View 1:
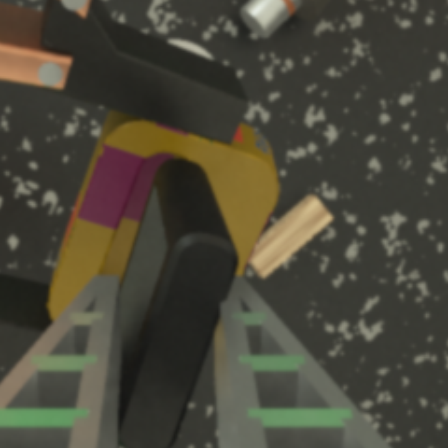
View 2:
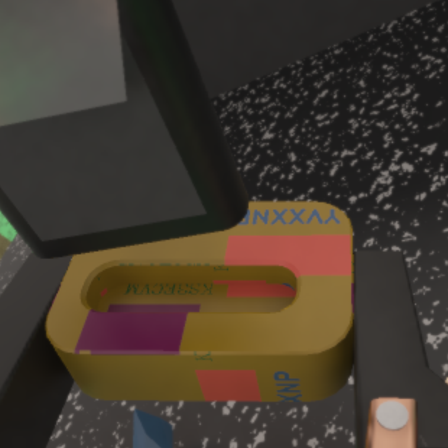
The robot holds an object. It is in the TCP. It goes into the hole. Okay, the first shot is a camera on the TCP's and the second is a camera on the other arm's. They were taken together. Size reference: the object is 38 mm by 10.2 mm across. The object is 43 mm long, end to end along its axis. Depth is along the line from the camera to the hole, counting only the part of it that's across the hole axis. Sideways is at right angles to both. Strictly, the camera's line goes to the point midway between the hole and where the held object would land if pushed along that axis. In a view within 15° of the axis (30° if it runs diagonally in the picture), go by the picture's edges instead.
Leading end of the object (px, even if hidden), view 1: (157, 249)
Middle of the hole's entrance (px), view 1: (144, 236)
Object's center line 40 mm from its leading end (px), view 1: (173, 344)
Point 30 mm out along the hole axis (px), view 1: (140, 318)
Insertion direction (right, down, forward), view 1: [0.00, -0.48, 0.88]
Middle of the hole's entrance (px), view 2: (191, 285)
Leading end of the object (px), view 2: (142, 227)
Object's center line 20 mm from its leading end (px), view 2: (86, 131)
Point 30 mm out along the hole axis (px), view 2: (153, 156)
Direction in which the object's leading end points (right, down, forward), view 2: [0.21, 0.70, 0.68]
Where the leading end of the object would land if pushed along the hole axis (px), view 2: (161, 280)
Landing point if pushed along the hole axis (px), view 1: (158, 214)
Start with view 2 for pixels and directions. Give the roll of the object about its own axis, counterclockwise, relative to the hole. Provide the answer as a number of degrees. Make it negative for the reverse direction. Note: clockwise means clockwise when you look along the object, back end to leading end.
2
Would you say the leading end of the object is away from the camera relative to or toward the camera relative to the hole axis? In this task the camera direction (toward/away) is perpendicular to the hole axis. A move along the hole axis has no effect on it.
Away
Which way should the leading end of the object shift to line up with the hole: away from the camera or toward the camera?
Toward
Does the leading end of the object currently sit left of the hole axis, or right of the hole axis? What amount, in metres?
Left, 0.0049 m
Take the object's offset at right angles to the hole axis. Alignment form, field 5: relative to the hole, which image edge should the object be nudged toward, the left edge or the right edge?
Right edge
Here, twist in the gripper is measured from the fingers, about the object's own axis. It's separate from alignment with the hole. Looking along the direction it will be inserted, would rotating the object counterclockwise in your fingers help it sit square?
Yes
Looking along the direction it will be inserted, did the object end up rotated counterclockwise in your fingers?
No
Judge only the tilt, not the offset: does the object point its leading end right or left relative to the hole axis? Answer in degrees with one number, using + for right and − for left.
9
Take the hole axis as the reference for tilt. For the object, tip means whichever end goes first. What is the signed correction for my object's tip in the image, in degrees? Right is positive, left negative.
-9°
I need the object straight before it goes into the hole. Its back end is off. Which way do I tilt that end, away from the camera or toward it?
Toward the camera.
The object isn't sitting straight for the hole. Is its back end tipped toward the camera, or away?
Away
